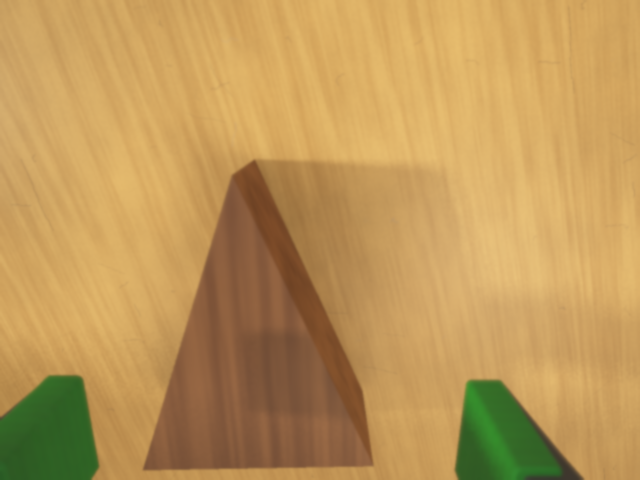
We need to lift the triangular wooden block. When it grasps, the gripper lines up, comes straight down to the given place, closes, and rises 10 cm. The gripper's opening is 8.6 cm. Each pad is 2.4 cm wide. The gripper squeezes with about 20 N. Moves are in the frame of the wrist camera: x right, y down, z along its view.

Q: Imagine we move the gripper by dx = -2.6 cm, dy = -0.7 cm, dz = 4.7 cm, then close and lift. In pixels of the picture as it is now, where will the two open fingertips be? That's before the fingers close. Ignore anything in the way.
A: (91, 344) and (339, 346)

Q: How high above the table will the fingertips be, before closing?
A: 1.5 cm

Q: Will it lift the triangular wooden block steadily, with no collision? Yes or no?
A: No
